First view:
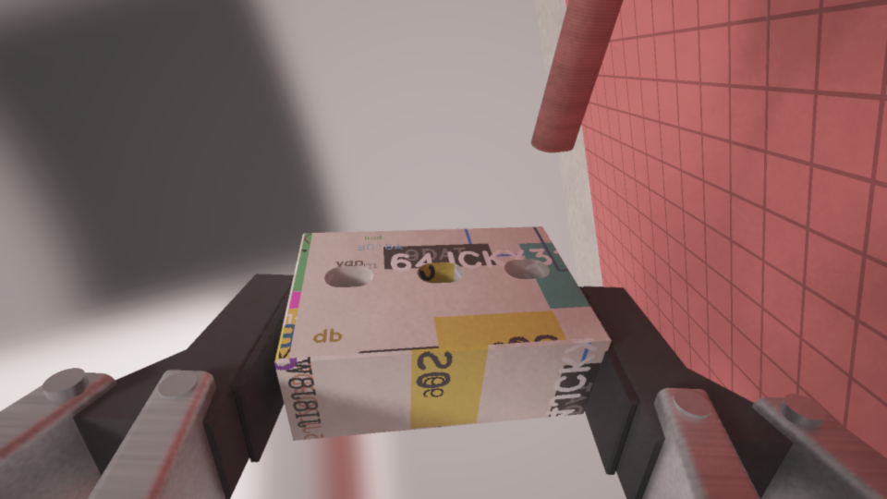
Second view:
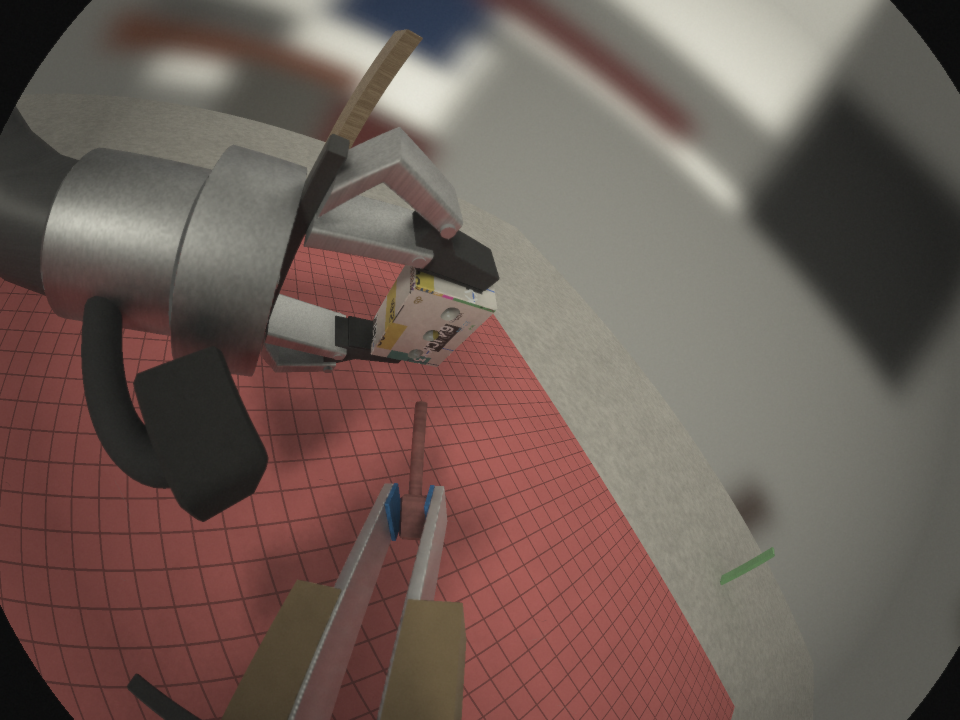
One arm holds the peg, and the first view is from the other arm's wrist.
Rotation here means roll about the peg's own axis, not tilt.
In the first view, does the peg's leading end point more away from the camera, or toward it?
Away

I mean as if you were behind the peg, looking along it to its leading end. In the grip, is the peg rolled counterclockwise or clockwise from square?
Clockwise

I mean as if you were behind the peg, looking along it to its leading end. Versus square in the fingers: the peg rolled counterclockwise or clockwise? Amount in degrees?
Clockwise, 18°

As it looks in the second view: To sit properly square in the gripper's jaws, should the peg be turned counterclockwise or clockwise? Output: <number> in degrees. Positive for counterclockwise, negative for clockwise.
+18
